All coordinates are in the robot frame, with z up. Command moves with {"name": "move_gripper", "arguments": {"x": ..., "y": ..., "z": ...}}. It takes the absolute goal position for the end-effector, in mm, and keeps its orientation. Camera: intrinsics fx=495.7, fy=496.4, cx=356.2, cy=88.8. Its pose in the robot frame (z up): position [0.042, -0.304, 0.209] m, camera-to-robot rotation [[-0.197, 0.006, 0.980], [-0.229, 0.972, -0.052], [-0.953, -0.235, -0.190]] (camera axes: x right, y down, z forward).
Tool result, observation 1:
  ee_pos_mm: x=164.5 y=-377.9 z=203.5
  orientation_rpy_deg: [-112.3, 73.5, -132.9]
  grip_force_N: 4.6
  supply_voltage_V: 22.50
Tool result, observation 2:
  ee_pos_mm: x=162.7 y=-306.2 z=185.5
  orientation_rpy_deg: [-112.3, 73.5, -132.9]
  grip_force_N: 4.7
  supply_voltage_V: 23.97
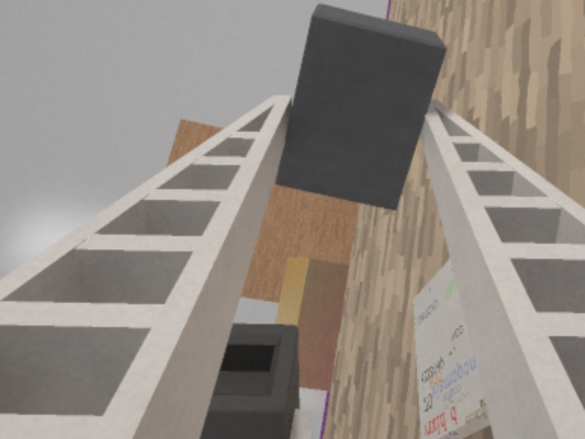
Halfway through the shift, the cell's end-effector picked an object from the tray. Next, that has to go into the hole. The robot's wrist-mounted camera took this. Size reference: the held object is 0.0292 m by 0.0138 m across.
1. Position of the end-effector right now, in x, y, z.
x=162.7 y=-306.2 z=185.5
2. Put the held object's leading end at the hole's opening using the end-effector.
{"name": "move_gripper", "arguments": {"x": 189.6, "y": -245.7, "z": 203.2}}
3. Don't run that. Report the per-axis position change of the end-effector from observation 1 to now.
x=-1.8 y=71.7 z=-18.0
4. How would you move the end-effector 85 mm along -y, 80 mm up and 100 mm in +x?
{"name": "move_gripper", "arguments": {"x": 262.7, "y": -391.2, "z": 265.5}}
